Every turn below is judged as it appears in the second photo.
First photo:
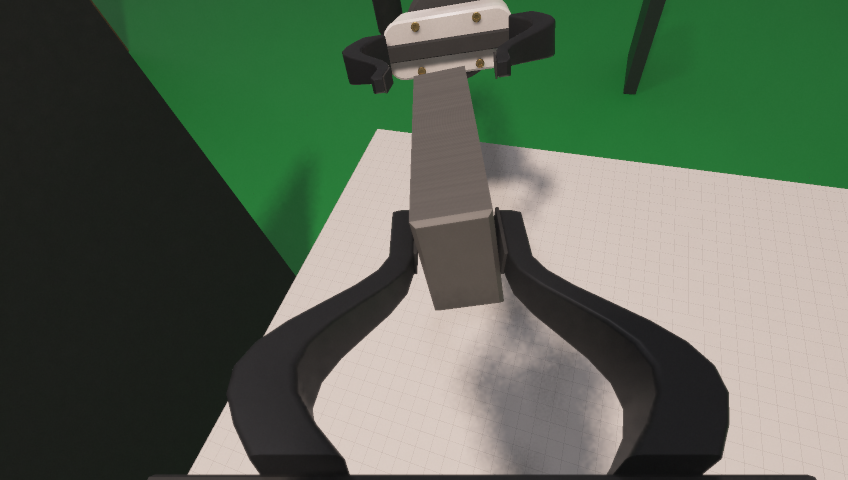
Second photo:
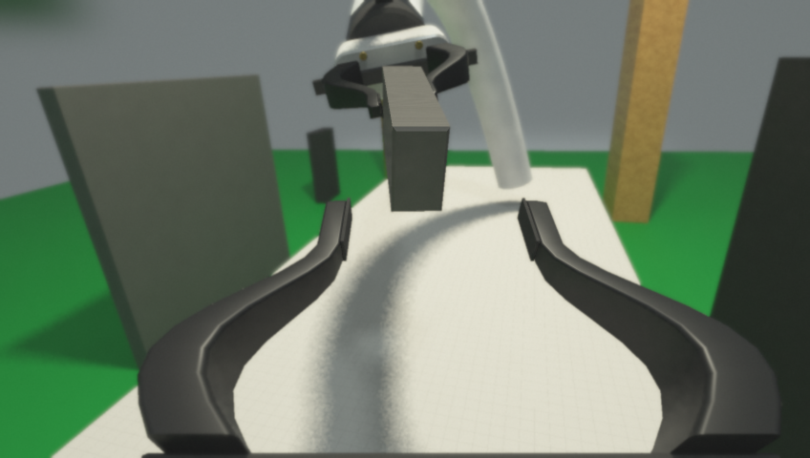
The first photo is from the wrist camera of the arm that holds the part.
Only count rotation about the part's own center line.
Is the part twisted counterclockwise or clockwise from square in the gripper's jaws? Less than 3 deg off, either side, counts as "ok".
Clockwise
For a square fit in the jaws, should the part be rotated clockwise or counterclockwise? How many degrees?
Counterclockwise, 12 deg
